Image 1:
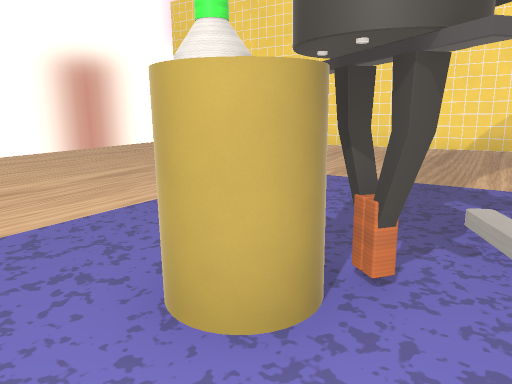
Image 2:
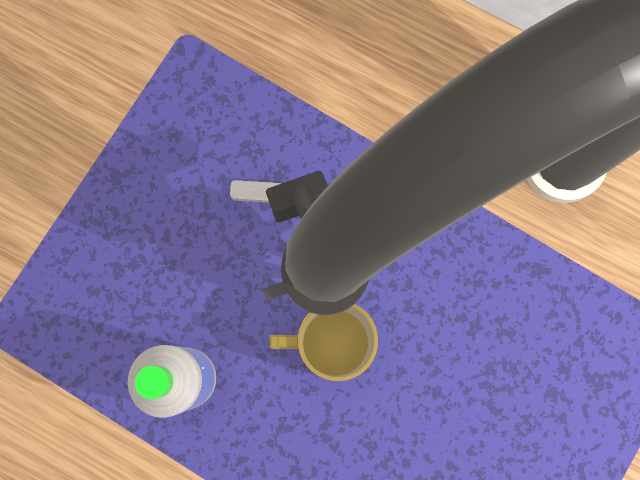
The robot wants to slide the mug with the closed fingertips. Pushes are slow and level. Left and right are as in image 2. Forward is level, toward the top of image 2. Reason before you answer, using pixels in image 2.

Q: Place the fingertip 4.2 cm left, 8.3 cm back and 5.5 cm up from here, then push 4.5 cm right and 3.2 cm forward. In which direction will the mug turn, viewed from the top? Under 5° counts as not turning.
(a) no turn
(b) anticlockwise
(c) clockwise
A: Center of mass: (330, 342)
Path: (282, 360) to (327, 327)
Looking along the push, its line passes 1.3 cm left of the center of mass.
Pushing on the left turns it clockwise.
Answer: c
